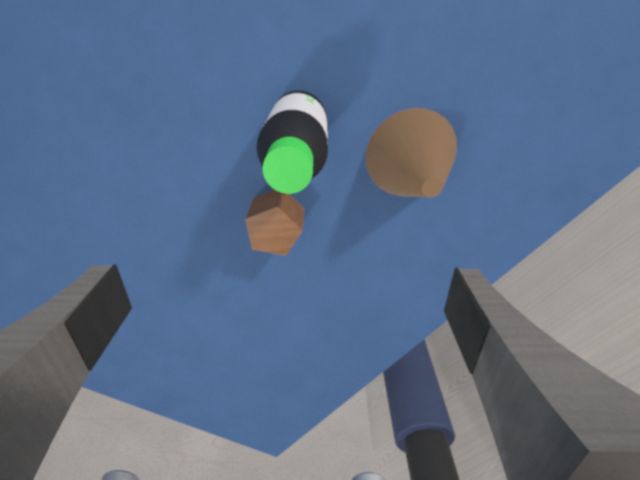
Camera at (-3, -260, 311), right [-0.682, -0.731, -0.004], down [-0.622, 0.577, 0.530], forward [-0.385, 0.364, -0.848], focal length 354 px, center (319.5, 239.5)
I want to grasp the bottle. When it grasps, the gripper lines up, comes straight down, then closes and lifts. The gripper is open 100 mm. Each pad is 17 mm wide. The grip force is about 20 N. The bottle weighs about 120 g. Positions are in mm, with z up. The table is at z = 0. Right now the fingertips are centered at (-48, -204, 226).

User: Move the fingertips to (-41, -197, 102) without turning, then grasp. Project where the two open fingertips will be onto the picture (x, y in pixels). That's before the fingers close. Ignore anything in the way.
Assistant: (205, 154) and (370, 156)

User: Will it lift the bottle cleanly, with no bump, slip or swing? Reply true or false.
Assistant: true
